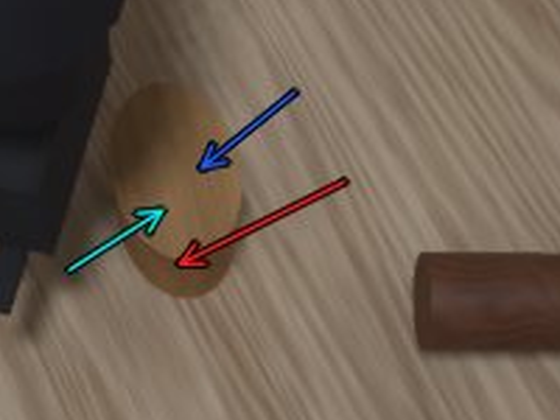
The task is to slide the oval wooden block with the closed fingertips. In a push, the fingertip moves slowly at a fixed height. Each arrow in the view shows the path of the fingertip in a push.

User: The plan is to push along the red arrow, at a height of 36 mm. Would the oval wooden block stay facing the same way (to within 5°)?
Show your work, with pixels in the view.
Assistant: The push goes from (344, 181) to (180, 263).
In the view, it goes mostly left.
The center of mass is at (175, 192). Projected to the push's height, it's at (174, 178).
The push's line passes below the center of mass.
Pushing left, below the center of mass, turns it clockwise.
Answer: No.
